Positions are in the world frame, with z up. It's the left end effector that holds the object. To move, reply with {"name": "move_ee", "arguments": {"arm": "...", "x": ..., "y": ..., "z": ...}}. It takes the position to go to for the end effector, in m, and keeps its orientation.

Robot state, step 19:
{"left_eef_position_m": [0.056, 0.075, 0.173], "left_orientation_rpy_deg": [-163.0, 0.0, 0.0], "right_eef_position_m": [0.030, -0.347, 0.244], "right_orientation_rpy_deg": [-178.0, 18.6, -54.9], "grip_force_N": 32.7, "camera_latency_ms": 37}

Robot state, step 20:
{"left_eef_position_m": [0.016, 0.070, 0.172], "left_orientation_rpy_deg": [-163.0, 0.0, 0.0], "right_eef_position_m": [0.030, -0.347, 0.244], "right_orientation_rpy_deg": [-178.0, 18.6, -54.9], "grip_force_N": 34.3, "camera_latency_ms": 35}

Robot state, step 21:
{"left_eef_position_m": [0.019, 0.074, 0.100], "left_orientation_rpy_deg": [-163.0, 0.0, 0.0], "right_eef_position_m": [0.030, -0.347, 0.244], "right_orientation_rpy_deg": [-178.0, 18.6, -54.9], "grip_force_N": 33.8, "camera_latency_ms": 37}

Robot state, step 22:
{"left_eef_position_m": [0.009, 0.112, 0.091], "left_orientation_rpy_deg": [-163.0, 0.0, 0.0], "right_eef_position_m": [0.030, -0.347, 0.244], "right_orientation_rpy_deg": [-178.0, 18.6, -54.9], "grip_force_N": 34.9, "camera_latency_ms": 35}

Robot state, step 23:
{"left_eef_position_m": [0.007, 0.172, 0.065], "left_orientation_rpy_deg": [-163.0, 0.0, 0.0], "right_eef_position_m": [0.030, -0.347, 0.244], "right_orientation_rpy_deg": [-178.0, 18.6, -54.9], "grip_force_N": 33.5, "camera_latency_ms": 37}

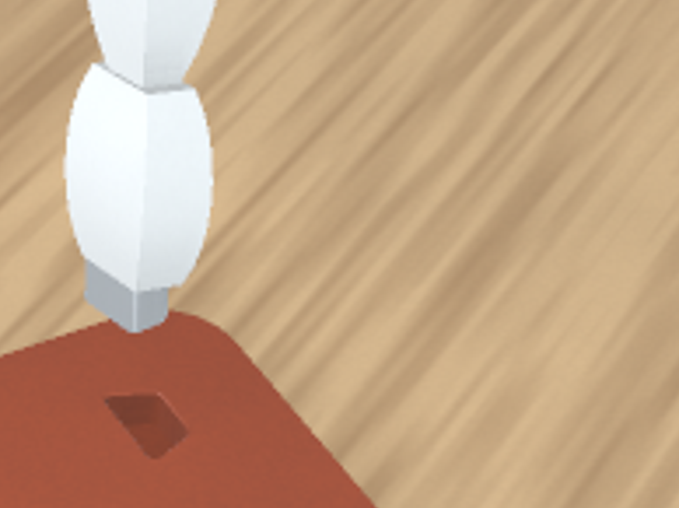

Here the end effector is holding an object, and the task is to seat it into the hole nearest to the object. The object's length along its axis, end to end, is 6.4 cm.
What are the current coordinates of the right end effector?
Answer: [0.030, -0.347, 0.244]

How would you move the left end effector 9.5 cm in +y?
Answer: {"name": "move_ee", "arguments": {"arm": "left", "x": 0.007, "y": 0.267, "z": 0.065}}

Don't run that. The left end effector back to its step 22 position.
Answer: {"name": "move_ee", "arguments": {"arm": "left", "x": 0.009, "y": 0.112, "z": 0.091}}

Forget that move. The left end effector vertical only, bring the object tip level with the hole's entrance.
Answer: {"name": "move_ee", "arguments": {"arm": "left", "x": 0.007, "y": 0.172, "z": 0.053}}
